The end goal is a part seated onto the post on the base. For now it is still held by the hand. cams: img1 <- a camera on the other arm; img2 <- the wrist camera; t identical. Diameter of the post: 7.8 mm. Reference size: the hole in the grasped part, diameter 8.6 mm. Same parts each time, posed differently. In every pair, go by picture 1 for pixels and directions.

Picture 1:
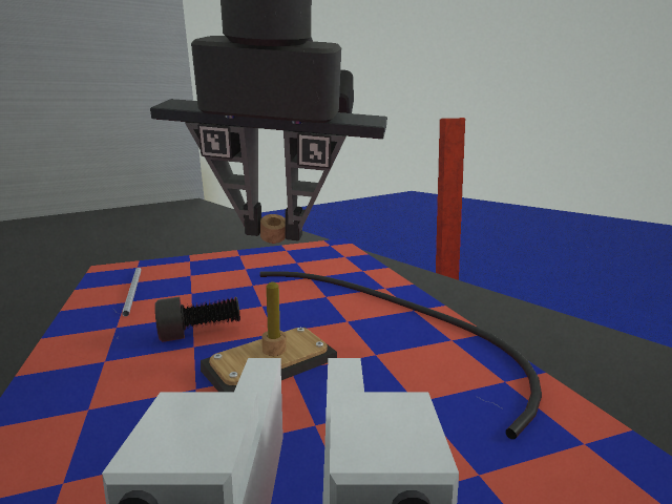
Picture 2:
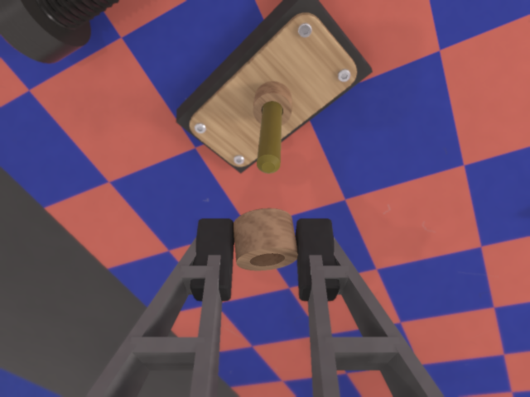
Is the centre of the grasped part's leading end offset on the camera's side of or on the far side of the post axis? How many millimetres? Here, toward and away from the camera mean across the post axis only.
Far side, 4.6 mm

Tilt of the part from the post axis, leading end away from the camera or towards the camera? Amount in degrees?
Away, 20 deg

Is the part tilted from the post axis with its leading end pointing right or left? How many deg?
Left, 4 deg

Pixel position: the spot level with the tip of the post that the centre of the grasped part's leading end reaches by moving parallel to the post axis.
(274, 280)

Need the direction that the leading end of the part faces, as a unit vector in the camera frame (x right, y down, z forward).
[-0.13, 0.77, 0.62]

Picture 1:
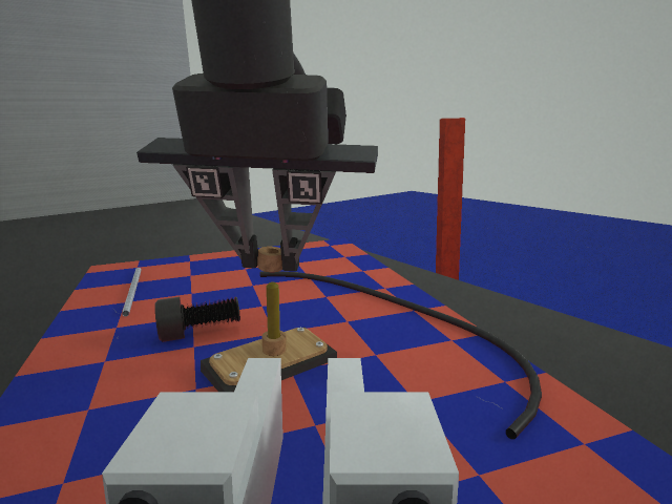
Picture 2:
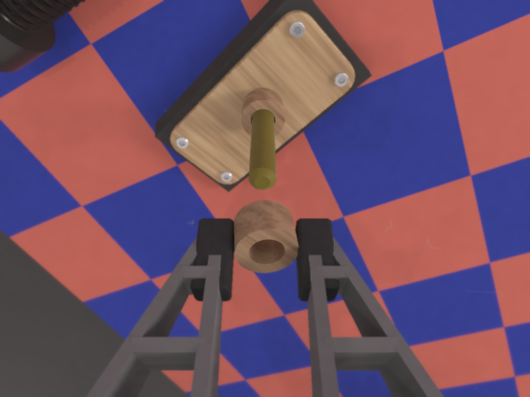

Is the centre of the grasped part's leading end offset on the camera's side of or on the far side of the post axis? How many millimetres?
Camera's side, 3.6 mm

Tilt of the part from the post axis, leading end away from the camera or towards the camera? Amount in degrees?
Away, 2 deg

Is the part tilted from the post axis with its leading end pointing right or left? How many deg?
Left, 5 deg

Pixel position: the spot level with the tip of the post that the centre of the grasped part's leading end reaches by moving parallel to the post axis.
(271, 285)

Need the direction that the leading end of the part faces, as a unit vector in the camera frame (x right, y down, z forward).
[-0.11, 0.93, 0.35]

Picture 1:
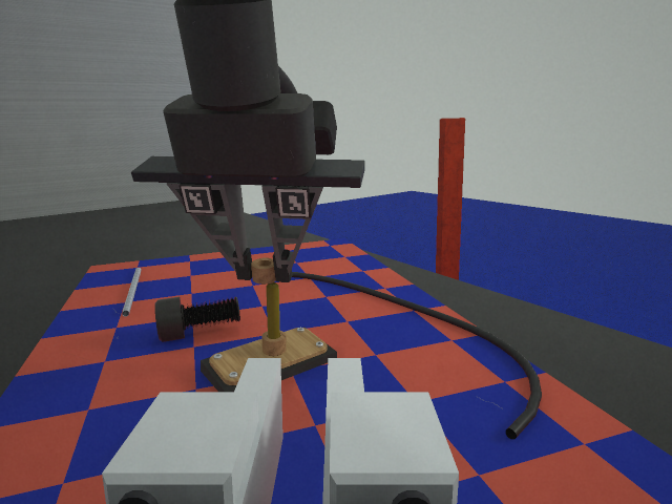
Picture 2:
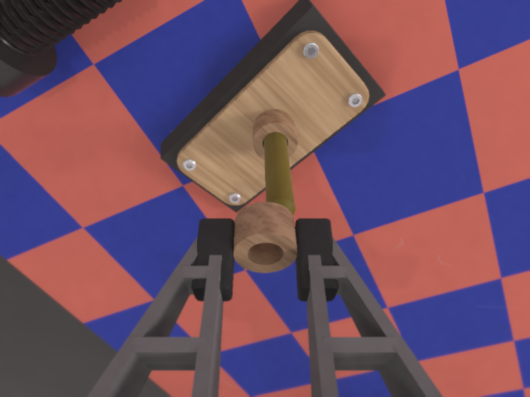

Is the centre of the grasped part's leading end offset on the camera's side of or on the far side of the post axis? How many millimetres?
Far side, 1.3 mm

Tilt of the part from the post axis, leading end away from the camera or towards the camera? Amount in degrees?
Away, 4 deg

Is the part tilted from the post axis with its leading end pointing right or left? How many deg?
Right, 1 deg

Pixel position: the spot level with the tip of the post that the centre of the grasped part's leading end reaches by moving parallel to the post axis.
(265, 282)

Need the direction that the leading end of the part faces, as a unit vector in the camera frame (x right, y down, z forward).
[-0.01, 0.91, 0.41]

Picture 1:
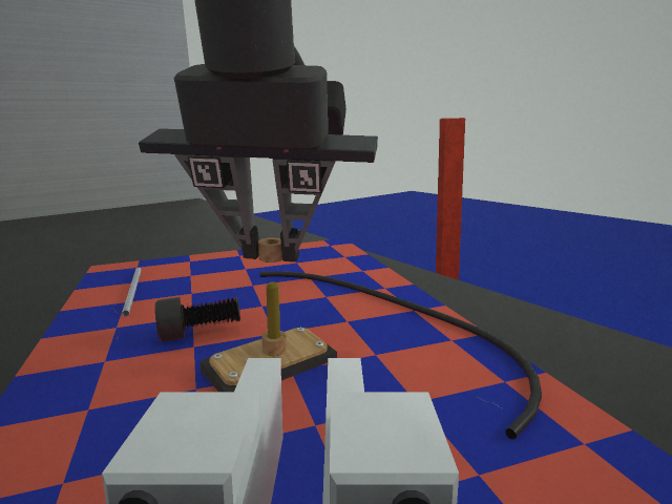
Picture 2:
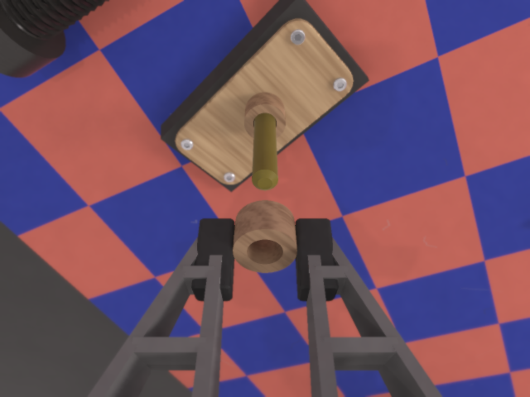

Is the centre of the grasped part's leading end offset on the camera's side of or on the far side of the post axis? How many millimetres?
0.0 mm

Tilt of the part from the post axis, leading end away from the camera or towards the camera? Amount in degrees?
0 deg

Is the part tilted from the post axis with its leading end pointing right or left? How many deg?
0 deg

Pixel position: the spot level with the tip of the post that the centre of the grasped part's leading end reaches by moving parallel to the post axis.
(272, 283)

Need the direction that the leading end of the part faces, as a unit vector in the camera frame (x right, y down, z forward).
[-0.02, 0.94, 0.34]

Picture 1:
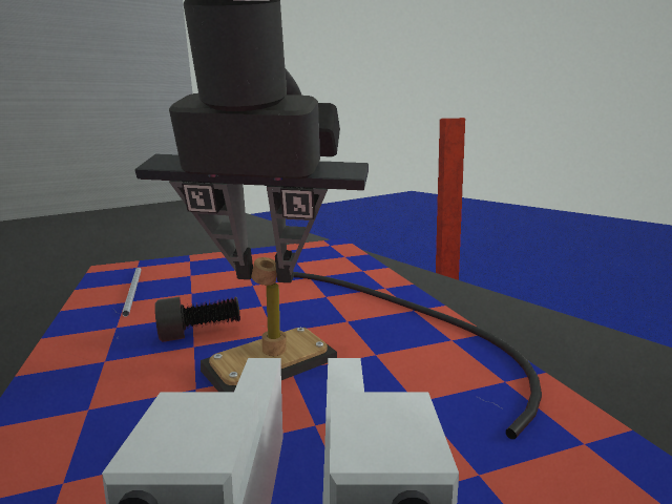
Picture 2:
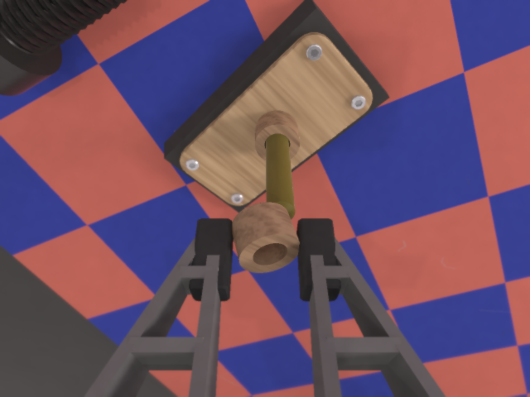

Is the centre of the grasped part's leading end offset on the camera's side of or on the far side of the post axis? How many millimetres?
Far side, 2.2 mm

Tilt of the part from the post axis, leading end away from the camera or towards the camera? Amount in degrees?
Away, 11 deg

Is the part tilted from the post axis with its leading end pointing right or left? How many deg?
Left, 11 deg

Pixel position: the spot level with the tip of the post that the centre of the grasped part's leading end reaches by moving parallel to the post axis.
(264, 282)

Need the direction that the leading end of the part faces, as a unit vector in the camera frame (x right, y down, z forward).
[-0.24, 0.85, 0.47]
